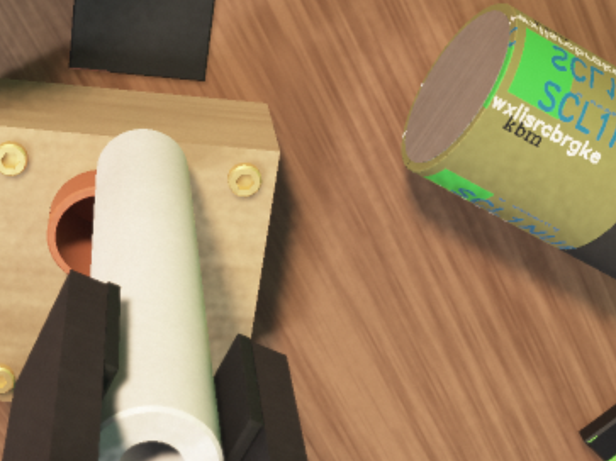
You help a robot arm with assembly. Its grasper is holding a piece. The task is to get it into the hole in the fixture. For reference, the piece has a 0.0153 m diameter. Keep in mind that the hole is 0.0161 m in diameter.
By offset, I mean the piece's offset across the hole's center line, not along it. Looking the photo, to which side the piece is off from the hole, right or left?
Right
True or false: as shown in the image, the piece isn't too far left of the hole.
True
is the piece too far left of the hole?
no
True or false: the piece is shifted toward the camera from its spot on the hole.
True
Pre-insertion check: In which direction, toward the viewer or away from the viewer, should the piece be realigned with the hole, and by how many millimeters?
Away from the viewer, 13.2 mm
